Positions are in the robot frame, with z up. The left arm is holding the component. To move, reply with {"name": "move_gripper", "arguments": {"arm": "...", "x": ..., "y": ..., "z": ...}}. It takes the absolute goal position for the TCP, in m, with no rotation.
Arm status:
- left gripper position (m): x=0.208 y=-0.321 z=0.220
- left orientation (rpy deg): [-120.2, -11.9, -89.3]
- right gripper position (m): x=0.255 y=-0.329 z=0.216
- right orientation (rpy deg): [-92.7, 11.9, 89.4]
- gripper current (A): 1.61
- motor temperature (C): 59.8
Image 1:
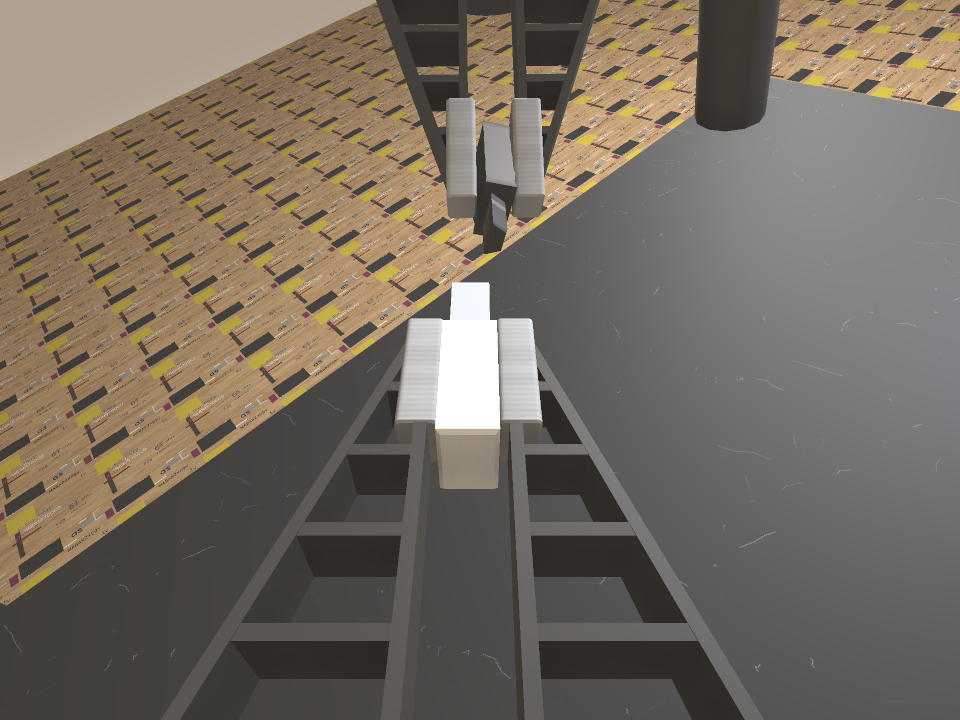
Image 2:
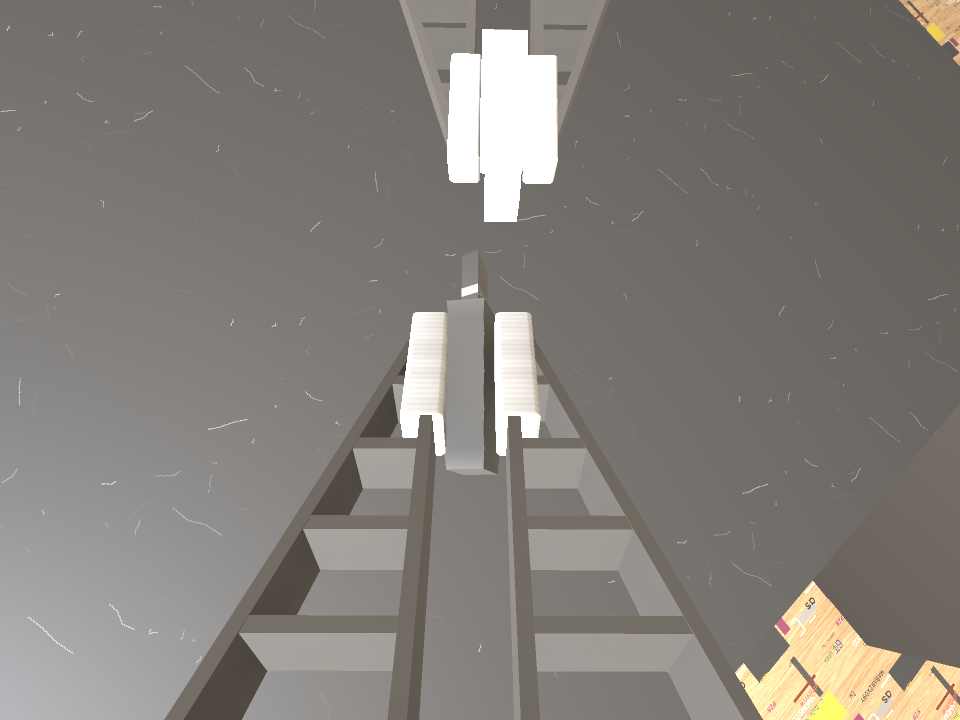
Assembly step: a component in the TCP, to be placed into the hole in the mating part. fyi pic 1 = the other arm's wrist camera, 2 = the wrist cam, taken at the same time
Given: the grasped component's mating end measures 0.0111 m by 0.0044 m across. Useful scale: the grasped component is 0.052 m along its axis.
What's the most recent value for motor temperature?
59.8 C
